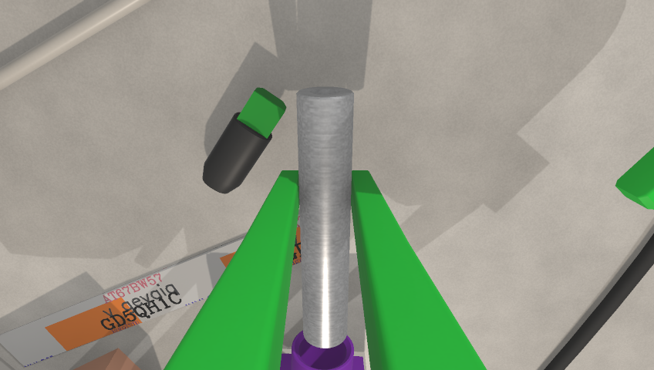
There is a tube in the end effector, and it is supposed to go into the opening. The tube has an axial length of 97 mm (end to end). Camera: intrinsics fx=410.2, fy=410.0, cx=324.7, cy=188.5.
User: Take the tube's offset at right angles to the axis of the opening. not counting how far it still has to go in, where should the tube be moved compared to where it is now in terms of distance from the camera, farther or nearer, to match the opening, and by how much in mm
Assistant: farther, 1.3 mm
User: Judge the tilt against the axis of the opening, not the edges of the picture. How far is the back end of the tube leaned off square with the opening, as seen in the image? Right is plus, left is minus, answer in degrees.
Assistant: -3°
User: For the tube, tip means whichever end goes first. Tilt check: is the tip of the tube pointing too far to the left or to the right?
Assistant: right
